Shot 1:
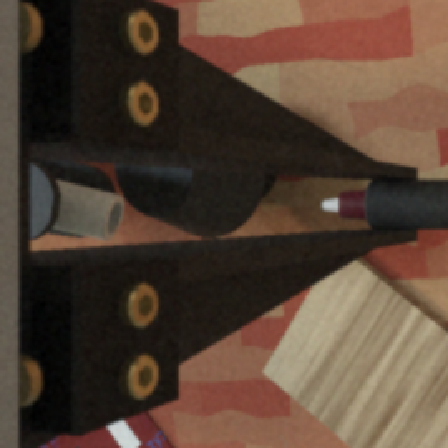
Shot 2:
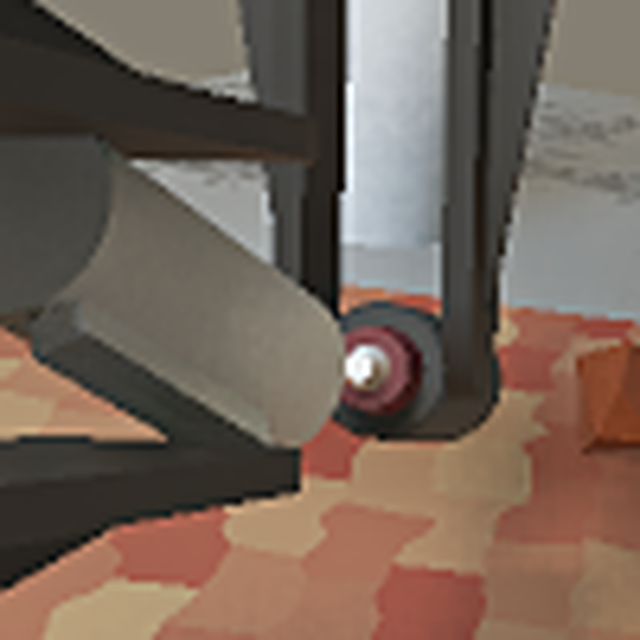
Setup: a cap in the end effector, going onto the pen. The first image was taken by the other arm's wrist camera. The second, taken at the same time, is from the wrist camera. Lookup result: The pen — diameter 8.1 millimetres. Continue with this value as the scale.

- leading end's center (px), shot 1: [114, 218]
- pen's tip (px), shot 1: [324, 205]
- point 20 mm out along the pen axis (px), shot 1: [249, 205]
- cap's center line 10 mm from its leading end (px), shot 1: [75, 209]
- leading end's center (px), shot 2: [263, 375]
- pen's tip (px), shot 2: [358, 366]
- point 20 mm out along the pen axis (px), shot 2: [318, 360]
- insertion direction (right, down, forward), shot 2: [0.05, 0.07, 1.00]
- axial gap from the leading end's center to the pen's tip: 58 mm
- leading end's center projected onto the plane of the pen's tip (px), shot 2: [392, 390]
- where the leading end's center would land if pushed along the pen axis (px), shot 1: [326, 217]

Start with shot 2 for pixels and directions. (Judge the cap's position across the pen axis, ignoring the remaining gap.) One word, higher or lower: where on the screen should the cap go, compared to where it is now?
higher

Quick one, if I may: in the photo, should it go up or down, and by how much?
Up, 2 mm

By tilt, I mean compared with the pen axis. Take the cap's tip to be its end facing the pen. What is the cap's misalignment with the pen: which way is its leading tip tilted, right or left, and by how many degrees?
Right, 14.3 degrees

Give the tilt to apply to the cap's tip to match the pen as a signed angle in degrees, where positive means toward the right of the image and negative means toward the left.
-14.3°

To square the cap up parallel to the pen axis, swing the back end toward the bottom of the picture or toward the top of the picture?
down

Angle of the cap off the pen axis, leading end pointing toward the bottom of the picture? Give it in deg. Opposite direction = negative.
15.0

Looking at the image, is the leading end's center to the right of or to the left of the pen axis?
right

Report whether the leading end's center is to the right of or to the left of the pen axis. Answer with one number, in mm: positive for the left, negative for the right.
-3

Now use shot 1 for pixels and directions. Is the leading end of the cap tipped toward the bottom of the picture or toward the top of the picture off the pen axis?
down

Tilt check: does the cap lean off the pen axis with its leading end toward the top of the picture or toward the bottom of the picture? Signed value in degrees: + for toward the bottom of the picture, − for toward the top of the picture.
14.7

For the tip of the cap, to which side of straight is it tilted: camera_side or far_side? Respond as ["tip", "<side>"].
["tip", "far_side"]
